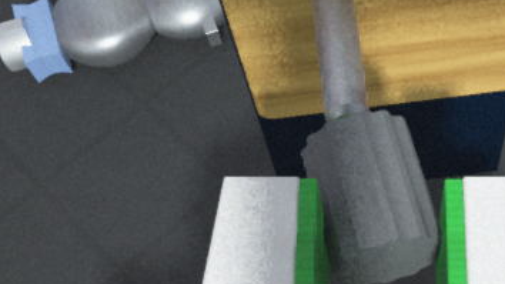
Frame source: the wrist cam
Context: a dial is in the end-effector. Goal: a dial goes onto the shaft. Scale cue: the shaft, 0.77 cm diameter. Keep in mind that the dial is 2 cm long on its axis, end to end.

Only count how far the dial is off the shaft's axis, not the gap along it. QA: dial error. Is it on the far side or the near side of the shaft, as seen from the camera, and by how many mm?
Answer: Near side, 11.9 mm

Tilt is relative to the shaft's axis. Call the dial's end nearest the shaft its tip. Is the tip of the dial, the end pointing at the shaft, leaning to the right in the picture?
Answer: No
